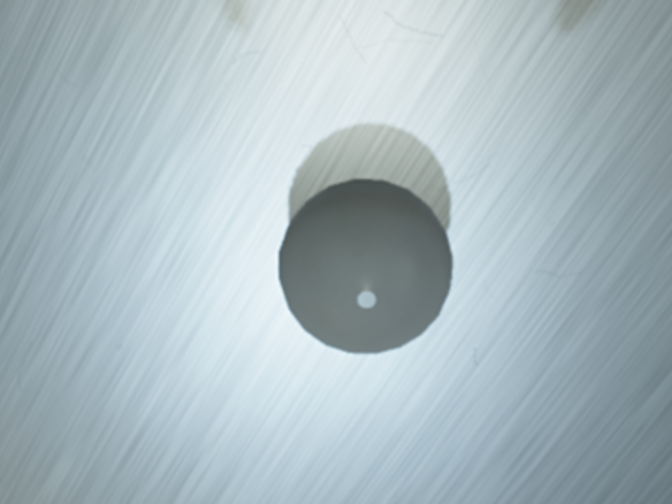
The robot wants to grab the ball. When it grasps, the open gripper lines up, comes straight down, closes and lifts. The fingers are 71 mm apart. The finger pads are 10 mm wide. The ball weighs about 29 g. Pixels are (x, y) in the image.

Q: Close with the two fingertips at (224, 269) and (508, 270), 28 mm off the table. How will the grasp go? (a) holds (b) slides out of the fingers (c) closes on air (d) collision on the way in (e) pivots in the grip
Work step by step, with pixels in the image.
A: Way in: clear.
The fingers overlap it by 17 mm from their tips.
Width at the pads: 43 mm
Once gripped, the pads press on it about 10° from head-on.
Weight: about 29 g
Center of mass: (365, 266), 1 mm horizontally from the middle of where it's gripped
The pads can hold that.
Answer: a
